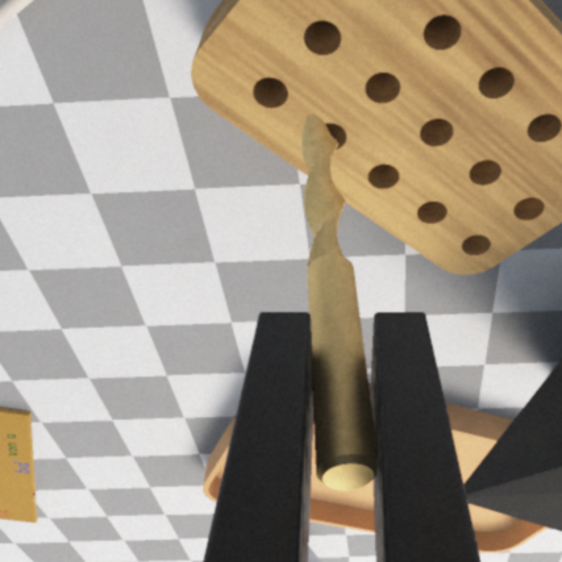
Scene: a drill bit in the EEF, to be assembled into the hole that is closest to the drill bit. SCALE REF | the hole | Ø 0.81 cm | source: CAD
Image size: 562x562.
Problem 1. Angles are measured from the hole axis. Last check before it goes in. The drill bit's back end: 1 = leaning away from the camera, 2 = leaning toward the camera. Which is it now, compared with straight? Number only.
2
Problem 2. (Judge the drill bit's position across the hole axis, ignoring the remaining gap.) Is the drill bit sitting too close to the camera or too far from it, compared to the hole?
Too far
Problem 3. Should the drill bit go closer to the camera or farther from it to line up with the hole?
Closer
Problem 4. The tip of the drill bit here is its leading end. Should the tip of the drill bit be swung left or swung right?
It should be swung right.
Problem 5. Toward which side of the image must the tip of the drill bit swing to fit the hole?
Right
